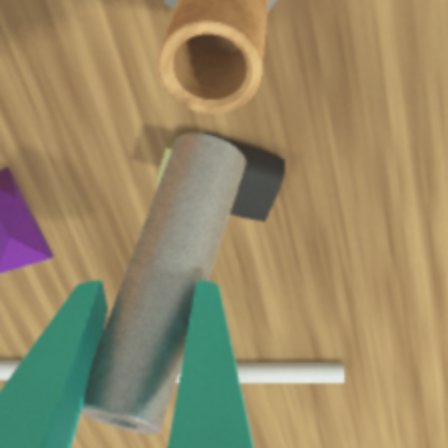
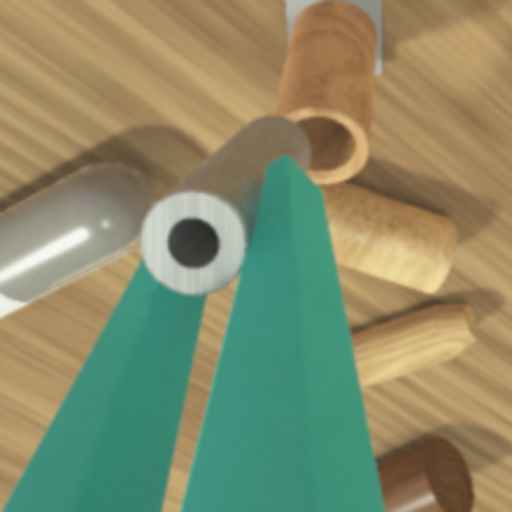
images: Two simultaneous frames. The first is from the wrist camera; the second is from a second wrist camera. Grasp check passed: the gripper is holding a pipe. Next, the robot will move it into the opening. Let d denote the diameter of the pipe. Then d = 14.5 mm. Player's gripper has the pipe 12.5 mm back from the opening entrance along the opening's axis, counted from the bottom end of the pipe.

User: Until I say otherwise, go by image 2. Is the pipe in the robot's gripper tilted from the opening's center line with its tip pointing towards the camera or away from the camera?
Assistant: away
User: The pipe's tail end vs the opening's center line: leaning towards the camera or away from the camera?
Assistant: towards
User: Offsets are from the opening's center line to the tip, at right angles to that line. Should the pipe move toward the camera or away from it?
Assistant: away
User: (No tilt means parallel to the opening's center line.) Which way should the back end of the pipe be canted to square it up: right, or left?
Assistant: It should be canted right.
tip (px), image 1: [210, 154]
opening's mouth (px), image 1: [209, 70]
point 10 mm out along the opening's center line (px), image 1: [204, 94]
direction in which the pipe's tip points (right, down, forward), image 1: [0.23, -0.84, 0.49]
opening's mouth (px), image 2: [319, 148]
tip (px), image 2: [273, 152]
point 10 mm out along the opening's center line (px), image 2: [314, 181]
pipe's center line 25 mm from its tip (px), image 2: [242, 187]
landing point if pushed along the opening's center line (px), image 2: [281, 111]
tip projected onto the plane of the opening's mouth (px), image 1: [216, 120]
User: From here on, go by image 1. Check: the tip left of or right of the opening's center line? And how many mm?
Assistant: 3.3 mm right
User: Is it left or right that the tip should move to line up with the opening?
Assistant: left
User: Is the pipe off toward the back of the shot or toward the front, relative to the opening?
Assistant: Toward the back
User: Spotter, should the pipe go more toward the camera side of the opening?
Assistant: Yes
